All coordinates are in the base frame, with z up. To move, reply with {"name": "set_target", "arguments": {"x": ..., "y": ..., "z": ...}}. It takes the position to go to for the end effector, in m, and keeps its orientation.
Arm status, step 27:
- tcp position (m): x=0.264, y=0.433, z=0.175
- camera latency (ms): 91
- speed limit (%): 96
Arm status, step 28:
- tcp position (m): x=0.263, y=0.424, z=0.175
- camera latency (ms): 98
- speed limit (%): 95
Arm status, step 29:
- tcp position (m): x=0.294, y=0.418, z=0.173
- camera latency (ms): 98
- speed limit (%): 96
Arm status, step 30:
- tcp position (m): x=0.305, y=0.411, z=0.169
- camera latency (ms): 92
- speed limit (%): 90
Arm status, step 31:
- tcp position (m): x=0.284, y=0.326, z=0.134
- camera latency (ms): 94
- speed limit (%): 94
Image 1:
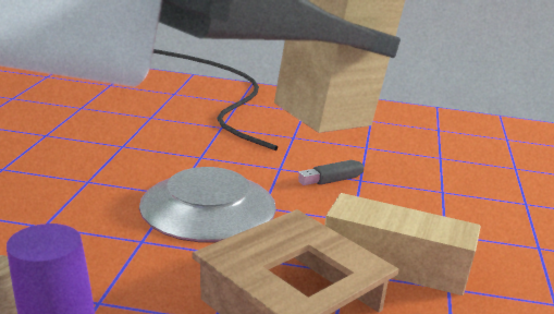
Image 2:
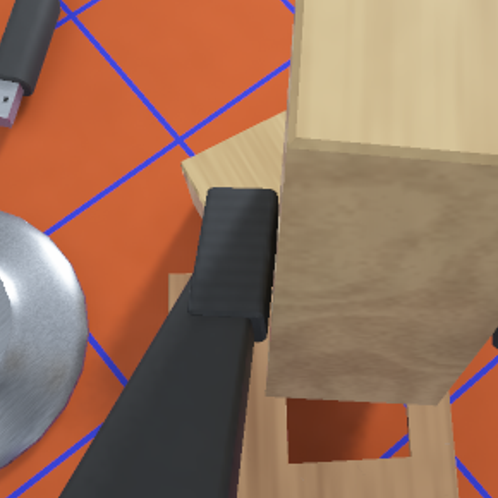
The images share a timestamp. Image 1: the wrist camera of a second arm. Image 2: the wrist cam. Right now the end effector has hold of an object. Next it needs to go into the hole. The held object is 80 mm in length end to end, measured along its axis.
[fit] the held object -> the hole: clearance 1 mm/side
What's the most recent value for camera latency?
94 ms
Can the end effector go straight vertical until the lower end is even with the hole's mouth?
{"name": "set_target", "arguments": {"x": 0.284, "y": 0.326, "z": 0.059}}
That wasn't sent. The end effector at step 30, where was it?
x=0.305, y=0.411, z=0.169
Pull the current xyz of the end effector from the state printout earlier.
x=0.284, y=0.326, z=0.134
